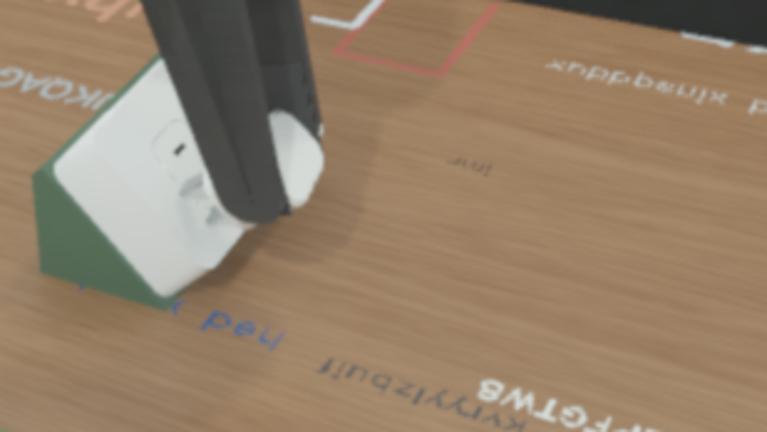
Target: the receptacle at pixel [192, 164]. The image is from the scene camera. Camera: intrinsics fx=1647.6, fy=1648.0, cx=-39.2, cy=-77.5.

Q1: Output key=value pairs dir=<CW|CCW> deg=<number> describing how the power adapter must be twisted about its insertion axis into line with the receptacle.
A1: dir=CW deg=10

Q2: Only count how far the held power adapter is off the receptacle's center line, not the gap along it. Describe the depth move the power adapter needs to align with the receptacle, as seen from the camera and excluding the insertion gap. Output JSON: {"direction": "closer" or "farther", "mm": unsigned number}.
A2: {"direction": "farther", "mm": 11.2}

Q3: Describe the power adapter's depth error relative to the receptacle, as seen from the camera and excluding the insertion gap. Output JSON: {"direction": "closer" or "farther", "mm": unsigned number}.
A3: {"direction": "closer", "mm": 11.2}

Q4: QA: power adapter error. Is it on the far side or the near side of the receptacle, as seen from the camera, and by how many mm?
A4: Near side, 11.2 mm

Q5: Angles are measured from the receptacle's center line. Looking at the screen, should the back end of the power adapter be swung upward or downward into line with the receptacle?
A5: upward

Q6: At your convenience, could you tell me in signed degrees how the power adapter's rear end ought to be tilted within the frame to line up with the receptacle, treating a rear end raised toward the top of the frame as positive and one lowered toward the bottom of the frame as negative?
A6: +7°

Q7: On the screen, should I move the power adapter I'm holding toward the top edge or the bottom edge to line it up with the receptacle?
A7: top

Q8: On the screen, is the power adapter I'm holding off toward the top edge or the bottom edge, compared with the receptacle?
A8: bottom
